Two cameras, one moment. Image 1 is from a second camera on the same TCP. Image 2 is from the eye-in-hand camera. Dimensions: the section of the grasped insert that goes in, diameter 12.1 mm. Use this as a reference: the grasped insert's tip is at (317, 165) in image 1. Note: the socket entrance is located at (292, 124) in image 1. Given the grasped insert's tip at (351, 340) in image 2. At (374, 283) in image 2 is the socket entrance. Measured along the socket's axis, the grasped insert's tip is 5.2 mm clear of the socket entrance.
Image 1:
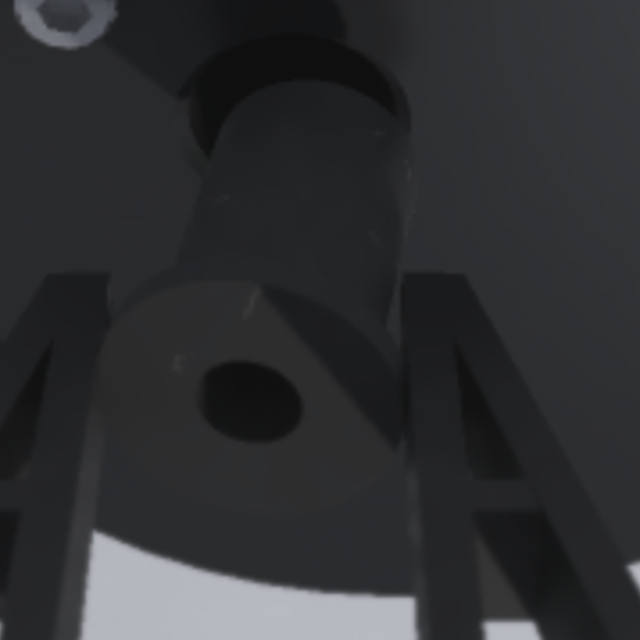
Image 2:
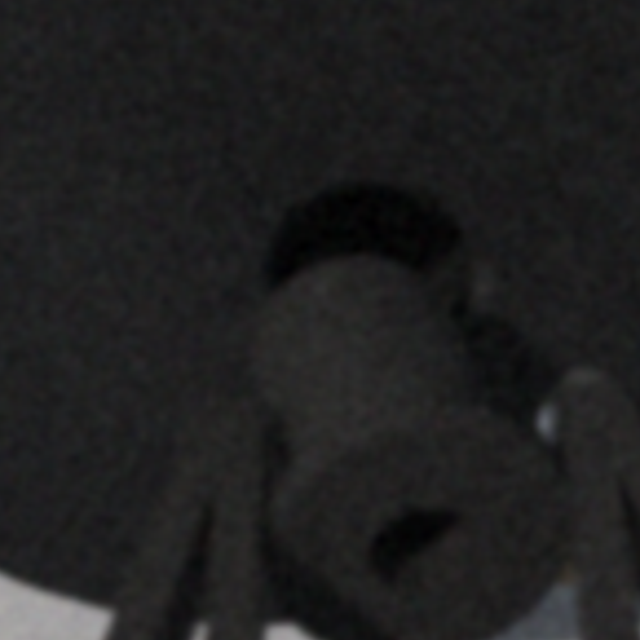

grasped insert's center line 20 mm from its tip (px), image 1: (253, 387)
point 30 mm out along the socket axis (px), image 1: (289, 505)
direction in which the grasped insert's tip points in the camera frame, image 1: [0.17, -0.64, 0.75]
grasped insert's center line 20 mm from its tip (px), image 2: (418, 536)
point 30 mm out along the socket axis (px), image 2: (379, 536)
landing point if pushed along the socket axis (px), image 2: (352, 303)
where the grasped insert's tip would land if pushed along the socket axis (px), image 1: (316, 107)

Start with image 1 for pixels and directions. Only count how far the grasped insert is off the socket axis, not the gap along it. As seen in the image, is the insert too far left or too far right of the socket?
Too far right

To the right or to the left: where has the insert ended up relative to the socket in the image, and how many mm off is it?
To the right, 1.5 mm

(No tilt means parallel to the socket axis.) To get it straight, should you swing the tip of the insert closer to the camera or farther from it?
closer

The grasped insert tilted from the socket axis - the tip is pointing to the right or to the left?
right

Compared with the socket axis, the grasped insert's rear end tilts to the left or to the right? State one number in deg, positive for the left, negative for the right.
10

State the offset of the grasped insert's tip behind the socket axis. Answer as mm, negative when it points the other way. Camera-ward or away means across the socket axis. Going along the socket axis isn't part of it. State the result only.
-1.3

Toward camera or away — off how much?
1.3 mm toward the camera.
